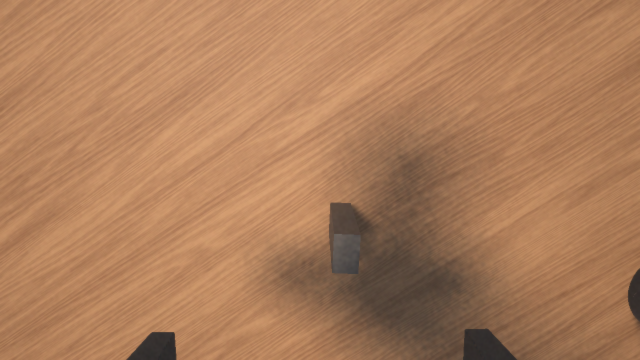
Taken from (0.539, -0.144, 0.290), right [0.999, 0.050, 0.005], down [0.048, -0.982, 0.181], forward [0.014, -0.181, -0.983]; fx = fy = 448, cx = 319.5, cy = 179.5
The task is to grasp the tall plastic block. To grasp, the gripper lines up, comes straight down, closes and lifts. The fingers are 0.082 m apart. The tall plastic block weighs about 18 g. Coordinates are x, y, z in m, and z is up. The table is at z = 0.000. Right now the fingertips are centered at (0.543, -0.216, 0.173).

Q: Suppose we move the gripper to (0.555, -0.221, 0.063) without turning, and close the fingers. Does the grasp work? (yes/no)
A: yes

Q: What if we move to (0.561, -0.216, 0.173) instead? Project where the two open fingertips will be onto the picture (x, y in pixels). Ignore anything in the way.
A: (237, 359) and (523, 356)

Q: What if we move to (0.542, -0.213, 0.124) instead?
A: (213, 276) and (422, 274)
